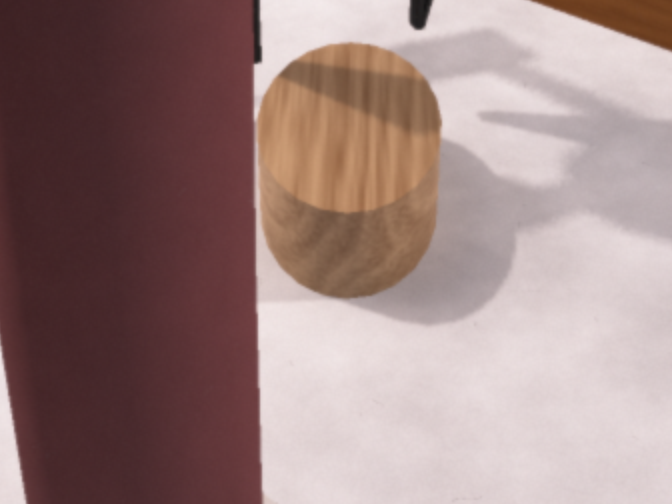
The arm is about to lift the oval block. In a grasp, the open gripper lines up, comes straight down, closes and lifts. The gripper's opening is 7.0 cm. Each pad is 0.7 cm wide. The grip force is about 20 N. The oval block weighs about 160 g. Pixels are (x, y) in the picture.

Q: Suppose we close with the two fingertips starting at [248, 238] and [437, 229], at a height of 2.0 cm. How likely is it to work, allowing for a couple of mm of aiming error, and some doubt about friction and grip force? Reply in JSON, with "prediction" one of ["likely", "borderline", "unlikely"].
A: {"prediction": "borderline"}
